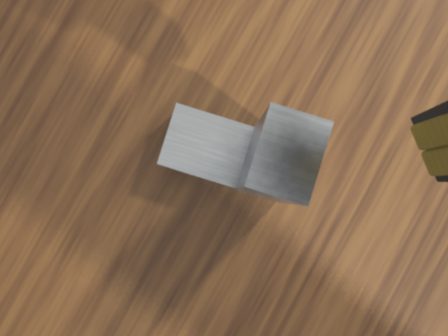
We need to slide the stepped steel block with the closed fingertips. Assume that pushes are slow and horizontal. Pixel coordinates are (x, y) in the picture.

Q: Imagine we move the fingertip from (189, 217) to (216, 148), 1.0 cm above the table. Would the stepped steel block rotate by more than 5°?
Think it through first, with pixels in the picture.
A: In the picture, it goes mostly up.
The center of mass is at (253, 157). Projected to the push's height, it's at (250, 160).
The push's line passes left of the center of mass.
Pushing up, left of the center of mass, turns it clockwise.
Answer: Yes.
